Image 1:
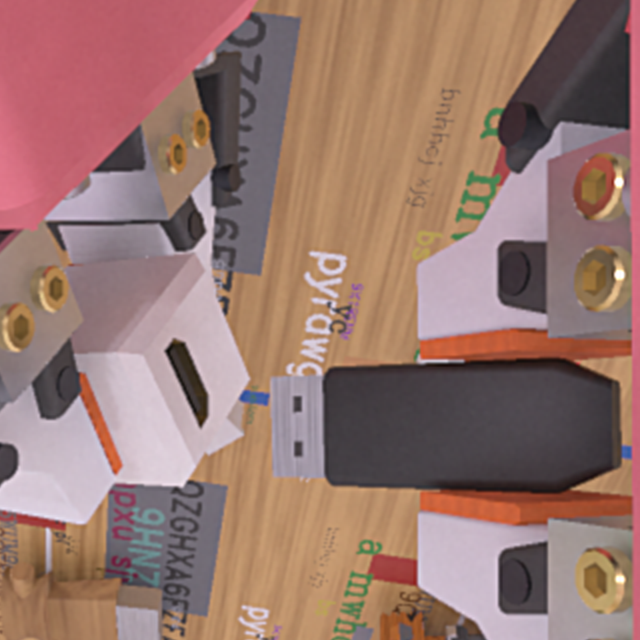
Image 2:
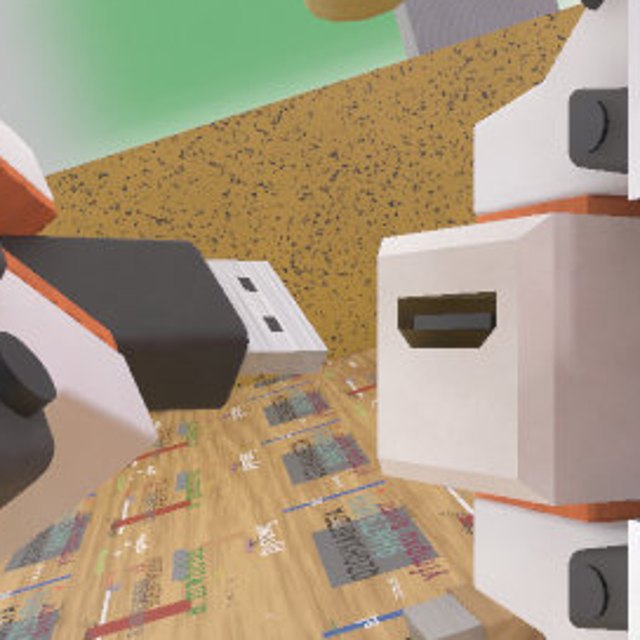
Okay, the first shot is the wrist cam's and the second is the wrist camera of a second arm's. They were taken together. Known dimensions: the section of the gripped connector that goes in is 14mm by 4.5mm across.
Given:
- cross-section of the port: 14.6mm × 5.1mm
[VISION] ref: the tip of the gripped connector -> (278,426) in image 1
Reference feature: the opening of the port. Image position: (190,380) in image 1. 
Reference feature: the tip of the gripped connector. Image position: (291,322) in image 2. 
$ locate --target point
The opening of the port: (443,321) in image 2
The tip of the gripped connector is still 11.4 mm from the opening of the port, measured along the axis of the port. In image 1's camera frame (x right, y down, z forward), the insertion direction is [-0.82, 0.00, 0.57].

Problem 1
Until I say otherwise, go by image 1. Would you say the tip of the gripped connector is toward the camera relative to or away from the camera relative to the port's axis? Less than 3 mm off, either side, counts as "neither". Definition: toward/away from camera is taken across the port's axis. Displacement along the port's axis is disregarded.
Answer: Away
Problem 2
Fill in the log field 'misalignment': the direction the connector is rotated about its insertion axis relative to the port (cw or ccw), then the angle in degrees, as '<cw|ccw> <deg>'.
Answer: cw 39.2
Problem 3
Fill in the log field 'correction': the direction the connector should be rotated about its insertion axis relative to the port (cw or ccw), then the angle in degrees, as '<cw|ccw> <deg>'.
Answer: ccw 39.2
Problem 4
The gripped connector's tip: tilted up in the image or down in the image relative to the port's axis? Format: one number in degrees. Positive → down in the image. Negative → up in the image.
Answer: 0.9
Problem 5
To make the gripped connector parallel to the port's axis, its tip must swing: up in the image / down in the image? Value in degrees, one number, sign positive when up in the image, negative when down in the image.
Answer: 0.9
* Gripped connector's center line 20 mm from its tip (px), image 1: (414,425)
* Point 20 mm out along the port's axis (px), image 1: (316,378)
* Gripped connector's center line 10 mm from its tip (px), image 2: (198,322)
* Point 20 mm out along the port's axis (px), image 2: (255,319)
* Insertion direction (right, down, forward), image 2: [0.91, 0.00, 0.41]
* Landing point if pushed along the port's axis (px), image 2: (389,323)
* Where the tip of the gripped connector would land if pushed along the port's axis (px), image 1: (210,425)
